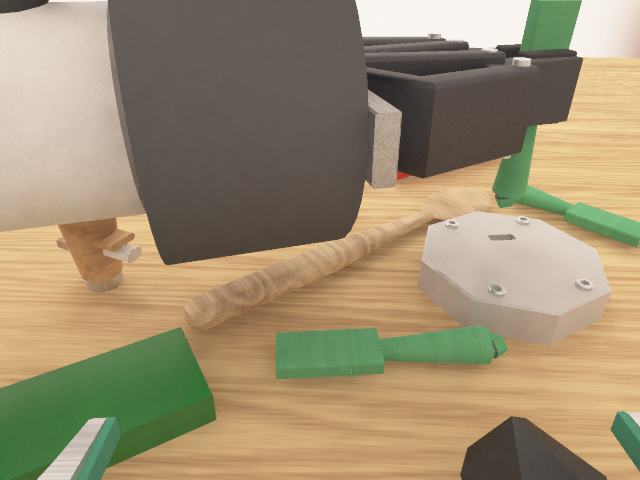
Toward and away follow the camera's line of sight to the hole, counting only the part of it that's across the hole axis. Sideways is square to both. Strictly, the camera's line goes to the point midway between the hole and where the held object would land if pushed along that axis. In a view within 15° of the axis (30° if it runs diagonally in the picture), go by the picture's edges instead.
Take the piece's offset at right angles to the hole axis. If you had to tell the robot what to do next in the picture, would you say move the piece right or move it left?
I'd say move it right.

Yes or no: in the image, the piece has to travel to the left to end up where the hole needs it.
No

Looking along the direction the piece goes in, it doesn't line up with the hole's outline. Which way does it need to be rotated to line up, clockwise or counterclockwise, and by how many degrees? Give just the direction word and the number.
clockwise 10

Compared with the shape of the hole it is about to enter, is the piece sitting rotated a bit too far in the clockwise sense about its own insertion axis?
No
